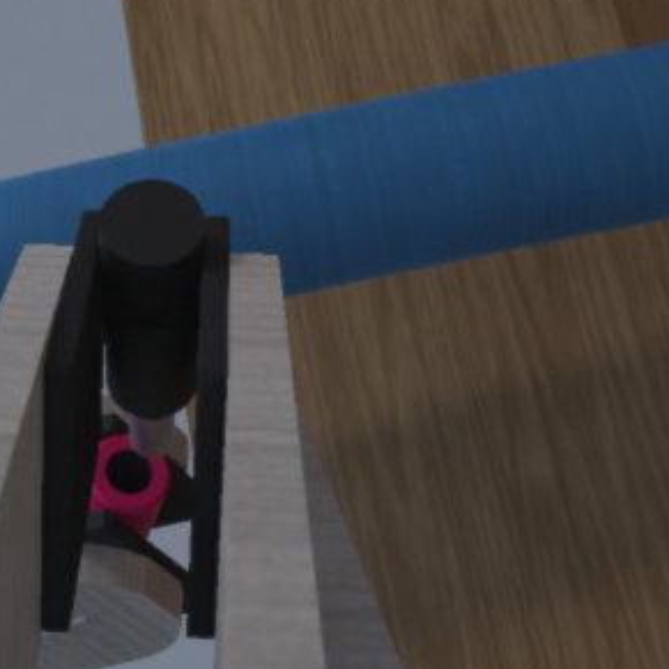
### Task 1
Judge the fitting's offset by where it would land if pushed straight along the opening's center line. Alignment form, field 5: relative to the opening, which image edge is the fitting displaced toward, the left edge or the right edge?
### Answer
Right edge
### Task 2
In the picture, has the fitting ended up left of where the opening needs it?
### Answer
No
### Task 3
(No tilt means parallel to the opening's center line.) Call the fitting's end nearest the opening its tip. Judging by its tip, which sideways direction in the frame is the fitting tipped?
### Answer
Right
